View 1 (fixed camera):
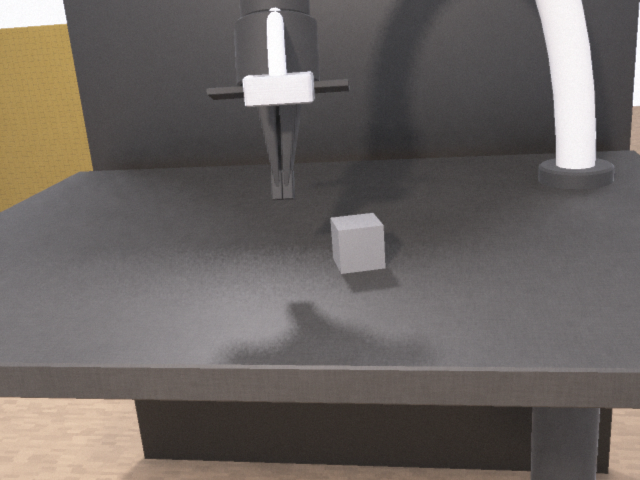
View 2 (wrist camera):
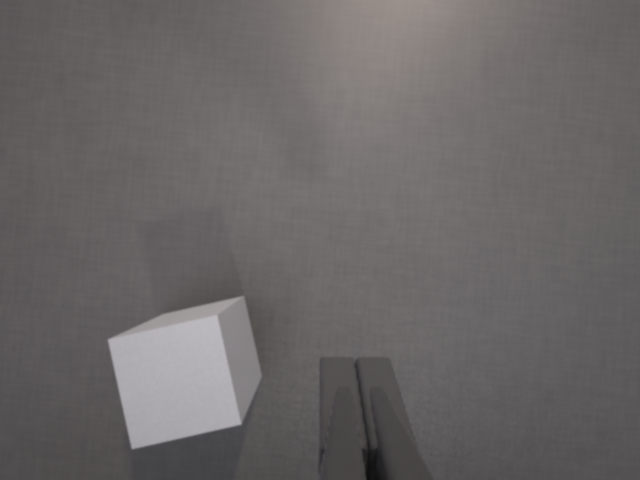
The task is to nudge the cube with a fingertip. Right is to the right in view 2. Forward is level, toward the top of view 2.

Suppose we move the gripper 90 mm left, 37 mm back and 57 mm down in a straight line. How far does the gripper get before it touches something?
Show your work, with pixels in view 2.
Path of the gripper's tip: (354, 376) to (147, 403)
Height above the table: 71 mm to 13 mm
After 53 mm, a finger hits the cube at (236, 406).
Answer: About 53 mm
